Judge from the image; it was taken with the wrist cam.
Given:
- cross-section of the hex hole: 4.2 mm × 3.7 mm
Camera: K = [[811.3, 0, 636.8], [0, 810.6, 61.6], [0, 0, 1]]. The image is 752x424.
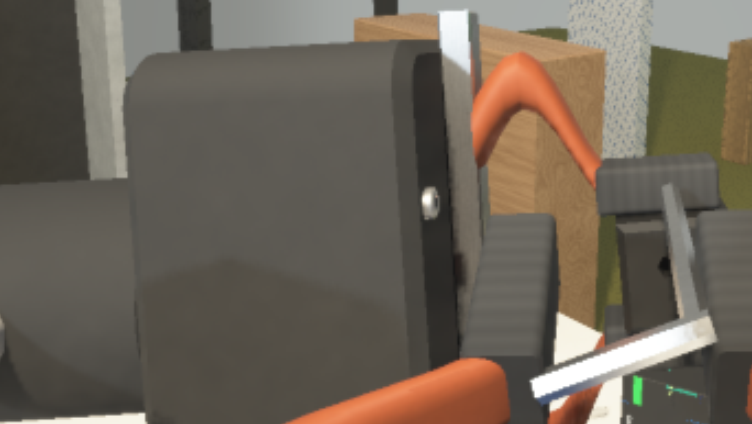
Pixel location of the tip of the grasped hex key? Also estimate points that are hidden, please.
(669, 192)

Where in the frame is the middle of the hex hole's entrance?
(669, 266)

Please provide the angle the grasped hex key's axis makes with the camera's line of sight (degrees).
16 degrees

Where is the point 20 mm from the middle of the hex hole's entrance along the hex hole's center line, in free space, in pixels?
(676, 304)

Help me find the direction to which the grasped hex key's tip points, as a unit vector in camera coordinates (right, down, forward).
[-0.02, -0.12, 0.99]

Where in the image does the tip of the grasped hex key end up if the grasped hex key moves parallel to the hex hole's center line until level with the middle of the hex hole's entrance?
(668, 190)

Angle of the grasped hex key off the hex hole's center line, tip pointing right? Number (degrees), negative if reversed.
0

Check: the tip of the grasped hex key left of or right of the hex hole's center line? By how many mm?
left, 0.1 mm

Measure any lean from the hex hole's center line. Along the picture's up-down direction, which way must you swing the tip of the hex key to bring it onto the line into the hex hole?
Downward

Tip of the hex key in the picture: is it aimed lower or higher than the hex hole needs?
higher

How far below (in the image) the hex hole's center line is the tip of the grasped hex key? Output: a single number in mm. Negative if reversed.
-13.4

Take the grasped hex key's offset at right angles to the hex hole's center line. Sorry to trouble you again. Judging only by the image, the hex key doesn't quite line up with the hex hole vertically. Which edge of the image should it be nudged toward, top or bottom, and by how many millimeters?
Bottom, 13.4 mm

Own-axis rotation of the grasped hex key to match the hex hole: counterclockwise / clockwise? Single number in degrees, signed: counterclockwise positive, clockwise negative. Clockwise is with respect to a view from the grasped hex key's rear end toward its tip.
-16
